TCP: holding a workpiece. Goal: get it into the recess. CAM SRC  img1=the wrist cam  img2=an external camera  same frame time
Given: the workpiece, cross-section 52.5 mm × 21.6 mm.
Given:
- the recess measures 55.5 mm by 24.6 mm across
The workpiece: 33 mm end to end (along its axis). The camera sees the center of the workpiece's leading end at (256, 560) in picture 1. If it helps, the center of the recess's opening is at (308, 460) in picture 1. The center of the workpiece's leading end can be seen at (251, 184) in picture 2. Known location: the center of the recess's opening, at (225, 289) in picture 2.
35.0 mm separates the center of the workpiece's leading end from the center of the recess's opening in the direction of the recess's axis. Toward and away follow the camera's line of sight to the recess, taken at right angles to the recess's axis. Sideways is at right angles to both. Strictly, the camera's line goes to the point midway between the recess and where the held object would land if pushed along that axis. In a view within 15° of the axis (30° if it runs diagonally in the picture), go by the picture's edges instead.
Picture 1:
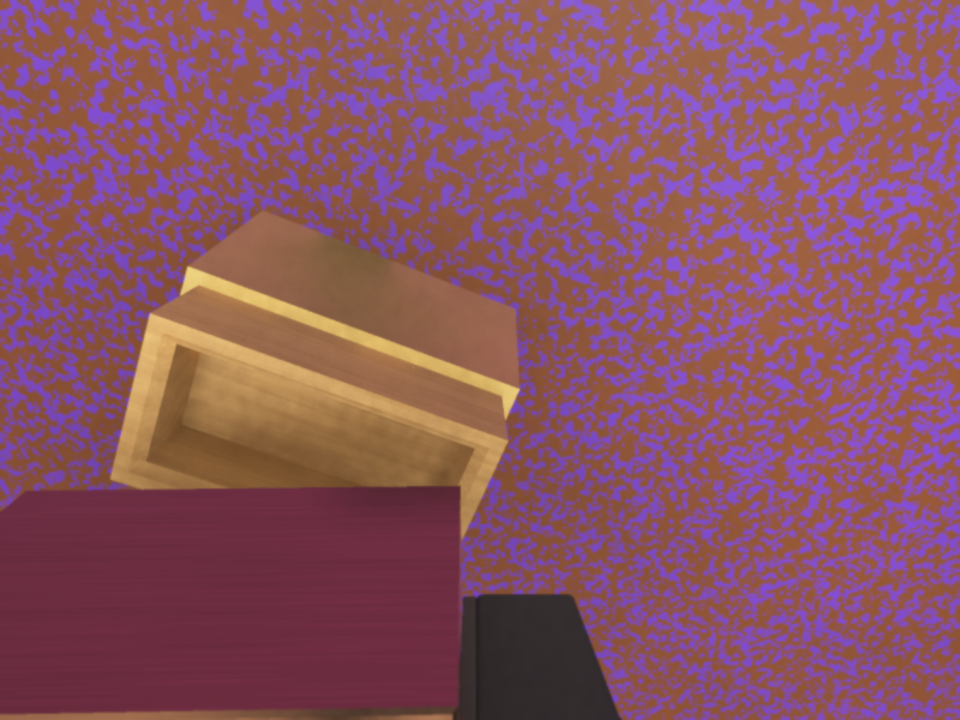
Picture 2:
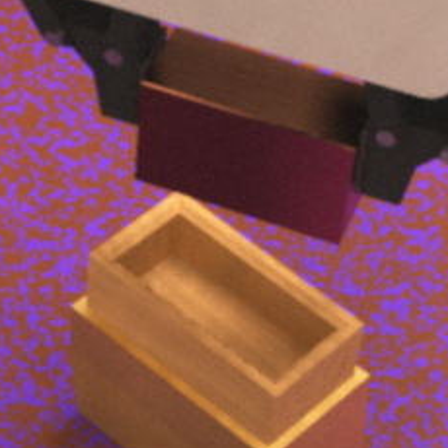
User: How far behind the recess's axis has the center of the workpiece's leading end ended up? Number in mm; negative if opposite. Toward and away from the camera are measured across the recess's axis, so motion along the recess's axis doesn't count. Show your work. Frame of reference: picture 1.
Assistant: Picture 1: leading end at (256, 560), recess at (308, 460)
Picture 2: leading end at (251, 184), recess at (225, 289)
Let g be the gap along the axis, d the offset away from picture 1's camera, and s the offset to the right in picture 1
s ≈ -0.5 mm
In picture 1 it looks 14.0 mm out along the axis: 0.52 g + 0.85 d = 14.0
In picture 2 it looks 26.3 mm out along the axis: 0.66 g - 0.55 d - 0.51 s = 26.3
Solving: g = 35.2 mm, d = -5.1 mm
Answer: -5.1
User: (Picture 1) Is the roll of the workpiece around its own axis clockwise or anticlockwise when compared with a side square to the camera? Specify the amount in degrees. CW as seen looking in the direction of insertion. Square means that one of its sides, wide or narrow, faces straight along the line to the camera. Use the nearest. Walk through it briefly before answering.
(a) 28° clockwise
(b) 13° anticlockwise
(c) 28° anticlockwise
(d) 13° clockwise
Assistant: Across its leading end, its midline runs from (48, 563) to (461, 557)
Square to the camera, that would run from (50, 478) to (440, 633)
So it's rolled about 28° anticlockwise
Answer: c
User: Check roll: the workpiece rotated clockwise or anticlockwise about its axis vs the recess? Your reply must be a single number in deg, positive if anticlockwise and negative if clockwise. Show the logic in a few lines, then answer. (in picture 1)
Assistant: Across its leading end, its midline runs from (48, 563) to (461, 557)
Matched to the recess, that would run from (46, 495) to (448, 619)
So it's rolled about 22° anticlockwise
Answer: 22
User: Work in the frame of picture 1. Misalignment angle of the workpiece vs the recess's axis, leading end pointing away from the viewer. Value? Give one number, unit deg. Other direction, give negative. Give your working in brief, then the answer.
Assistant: If it were straight, the workpiece would be seen about 40° from end-on
It's seen about 40° from end-on
Its tail end leans 40 - 40 = 0°
Answer: 0
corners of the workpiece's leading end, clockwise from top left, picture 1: (28, 489), (460, 484), (462, 624), (67, 630)
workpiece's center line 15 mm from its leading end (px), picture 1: (212, 649)
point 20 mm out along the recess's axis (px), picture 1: (277, 524)
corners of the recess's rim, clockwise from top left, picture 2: (113, 255), (179, 207), (339, 323), (274, 376)
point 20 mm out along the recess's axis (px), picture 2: (231, 236)
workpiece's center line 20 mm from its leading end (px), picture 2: (258, 125)
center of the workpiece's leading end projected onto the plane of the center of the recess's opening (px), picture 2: (238, 278)
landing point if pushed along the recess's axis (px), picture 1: (316, 436)
